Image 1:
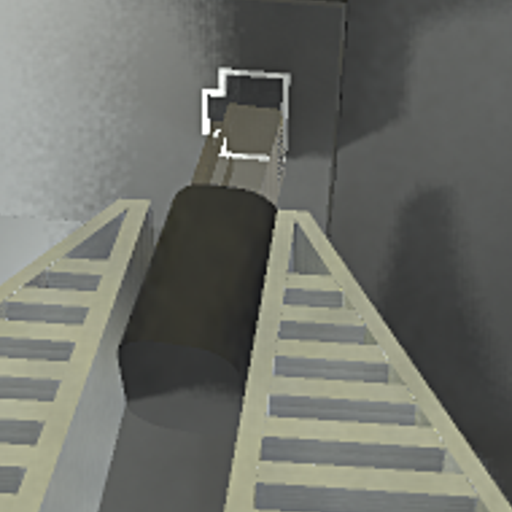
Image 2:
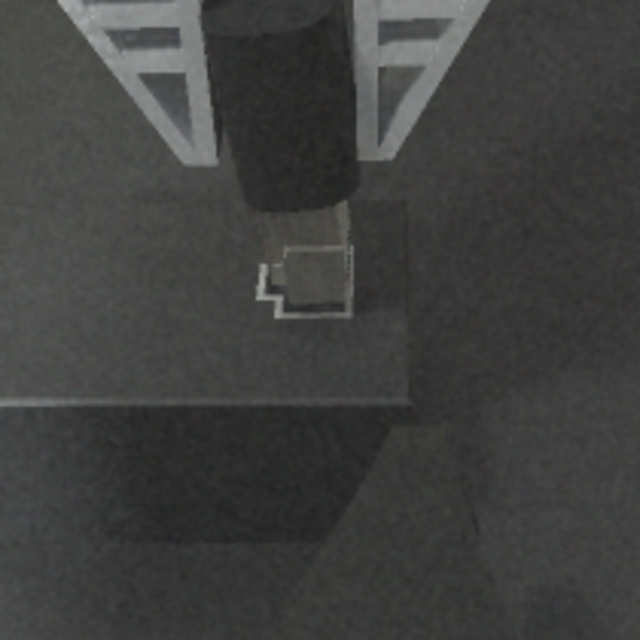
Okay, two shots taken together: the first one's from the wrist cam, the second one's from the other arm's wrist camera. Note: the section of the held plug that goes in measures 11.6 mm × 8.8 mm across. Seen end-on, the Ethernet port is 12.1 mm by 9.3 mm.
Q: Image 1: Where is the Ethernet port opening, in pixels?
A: (253, 116)

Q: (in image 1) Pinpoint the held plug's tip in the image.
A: (257, 139)

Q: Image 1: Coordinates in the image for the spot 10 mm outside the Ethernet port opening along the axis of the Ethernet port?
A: (243, 165)

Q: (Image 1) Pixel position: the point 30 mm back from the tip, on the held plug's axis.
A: (195, 340)

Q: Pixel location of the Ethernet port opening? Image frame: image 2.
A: (315, 281)

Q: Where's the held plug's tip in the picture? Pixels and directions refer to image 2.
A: (322, 267)

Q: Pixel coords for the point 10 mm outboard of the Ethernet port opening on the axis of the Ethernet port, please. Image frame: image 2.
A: (311, 206)

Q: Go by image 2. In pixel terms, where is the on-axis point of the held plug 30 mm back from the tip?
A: (278, 38)

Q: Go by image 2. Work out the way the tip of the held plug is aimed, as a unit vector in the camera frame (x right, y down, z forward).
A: [0.15, 0.65, 0.74]

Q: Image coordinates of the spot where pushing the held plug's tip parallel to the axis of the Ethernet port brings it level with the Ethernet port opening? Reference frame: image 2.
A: (323, 288)

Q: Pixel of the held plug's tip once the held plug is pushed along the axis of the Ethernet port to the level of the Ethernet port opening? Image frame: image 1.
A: (260, 125)

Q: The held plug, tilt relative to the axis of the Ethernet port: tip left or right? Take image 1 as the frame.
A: Right

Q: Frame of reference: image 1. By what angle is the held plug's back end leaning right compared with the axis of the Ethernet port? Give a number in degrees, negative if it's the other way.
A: -4

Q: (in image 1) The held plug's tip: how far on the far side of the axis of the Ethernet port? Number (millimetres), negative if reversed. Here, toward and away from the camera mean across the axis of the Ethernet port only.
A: 1.2

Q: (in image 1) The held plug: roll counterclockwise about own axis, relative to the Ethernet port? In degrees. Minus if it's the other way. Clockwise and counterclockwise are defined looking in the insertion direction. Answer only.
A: 1

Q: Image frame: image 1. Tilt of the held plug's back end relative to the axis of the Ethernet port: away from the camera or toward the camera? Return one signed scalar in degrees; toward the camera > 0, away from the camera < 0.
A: -9

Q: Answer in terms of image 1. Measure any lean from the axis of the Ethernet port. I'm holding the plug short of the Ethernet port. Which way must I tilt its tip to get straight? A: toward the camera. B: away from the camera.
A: B

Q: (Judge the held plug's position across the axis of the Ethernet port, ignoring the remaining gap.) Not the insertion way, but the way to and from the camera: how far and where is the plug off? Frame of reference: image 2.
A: 1.5 mm too close to the camera

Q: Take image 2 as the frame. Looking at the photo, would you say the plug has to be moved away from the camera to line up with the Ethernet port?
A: Yes
